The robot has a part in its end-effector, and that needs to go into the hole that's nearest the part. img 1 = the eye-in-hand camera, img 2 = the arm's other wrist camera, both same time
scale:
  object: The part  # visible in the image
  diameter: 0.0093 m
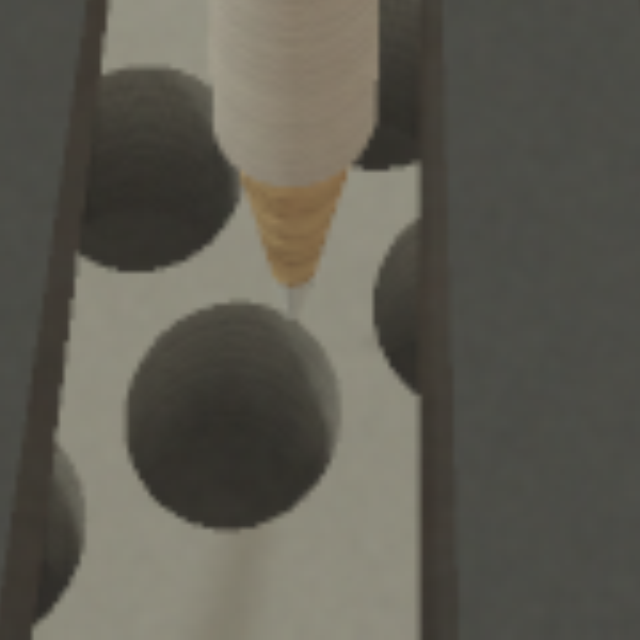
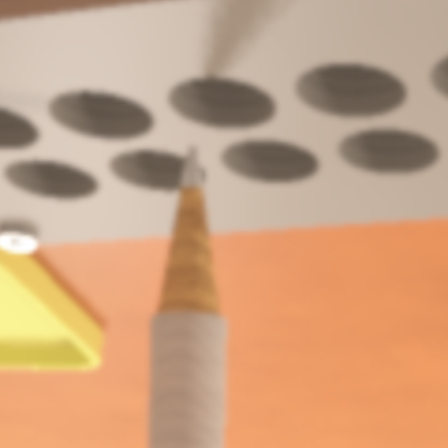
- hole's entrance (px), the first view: [233, 413]
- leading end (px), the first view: [293, 312]
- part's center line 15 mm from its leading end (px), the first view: [294, 172]
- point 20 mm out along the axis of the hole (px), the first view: [249, 283]
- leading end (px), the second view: [192, 145]
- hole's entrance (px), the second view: [222, 104]
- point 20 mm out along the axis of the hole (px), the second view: [208, 263]
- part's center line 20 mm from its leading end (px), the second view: [189, 309]
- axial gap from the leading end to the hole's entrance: 3.5 mm
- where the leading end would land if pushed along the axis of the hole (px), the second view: [195, 118]
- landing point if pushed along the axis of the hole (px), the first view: [290, 335]
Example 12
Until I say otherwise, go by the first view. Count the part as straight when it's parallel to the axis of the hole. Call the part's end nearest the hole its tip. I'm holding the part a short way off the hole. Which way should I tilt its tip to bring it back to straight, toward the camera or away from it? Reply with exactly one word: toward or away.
away
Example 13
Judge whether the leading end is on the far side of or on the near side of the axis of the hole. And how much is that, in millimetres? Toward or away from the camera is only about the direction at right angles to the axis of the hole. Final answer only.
4.9 mm to the far side
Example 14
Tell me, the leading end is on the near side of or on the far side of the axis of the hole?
far side
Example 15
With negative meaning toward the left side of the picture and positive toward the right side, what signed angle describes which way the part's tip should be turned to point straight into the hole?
-4°
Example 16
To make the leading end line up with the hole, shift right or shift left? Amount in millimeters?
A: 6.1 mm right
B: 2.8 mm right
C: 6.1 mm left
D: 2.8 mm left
D
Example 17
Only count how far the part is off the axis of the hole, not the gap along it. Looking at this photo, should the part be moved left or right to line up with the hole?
It should be moved left.
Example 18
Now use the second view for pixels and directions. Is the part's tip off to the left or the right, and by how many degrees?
The left, 4°
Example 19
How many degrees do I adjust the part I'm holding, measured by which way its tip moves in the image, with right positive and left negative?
4°
